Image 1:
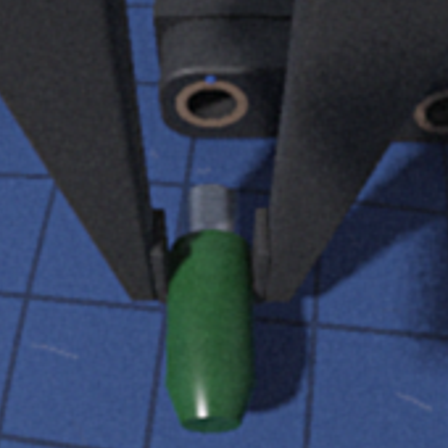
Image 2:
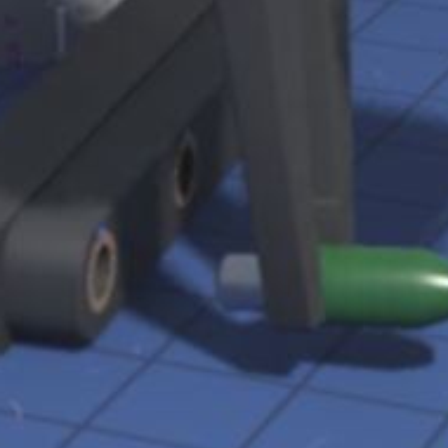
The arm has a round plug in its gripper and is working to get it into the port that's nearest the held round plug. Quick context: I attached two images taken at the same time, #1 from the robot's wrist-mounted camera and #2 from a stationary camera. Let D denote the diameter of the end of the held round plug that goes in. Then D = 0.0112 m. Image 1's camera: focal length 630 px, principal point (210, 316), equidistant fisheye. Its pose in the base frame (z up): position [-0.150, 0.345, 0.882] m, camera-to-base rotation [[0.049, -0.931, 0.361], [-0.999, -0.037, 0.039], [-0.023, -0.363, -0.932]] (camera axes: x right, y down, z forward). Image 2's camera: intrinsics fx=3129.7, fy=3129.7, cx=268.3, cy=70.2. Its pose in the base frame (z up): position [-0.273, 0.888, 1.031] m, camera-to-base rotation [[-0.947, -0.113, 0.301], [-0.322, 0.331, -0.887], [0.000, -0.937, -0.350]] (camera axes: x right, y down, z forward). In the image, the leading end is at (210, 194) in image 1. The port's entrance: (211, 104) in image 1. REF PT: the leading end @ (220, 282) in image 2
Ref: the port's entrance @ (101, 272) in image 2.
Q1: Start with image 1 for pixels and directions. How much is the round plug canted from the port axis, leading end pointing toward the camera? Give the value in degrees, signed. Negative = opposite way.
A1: -5

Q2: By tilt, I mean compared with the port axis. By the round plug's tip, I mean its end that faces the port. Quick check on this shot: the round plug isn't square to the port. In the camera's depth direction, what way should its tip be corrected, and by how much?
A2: Toward the camera, 5°

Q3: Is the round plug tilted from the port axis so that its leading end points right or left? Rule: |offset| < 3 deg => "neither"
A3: neither

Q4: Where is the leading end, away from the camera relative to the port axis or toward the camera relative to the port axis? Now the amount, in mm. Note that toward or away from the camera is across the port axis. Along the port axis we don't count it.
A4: Toward, 0.9 mm
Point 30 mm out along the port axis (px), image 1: (210, 217)
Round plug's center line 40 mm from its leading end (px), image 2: (415, 289)
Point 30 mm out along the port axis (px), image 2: (244, 289)
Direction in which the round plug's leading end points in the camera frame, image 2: [-0.96, -0.01, 0.28]
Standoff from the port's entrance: 25.0 mm
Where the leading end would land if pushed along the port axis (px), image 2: (101, 267)
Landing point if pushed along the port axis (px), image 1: (211, 102)
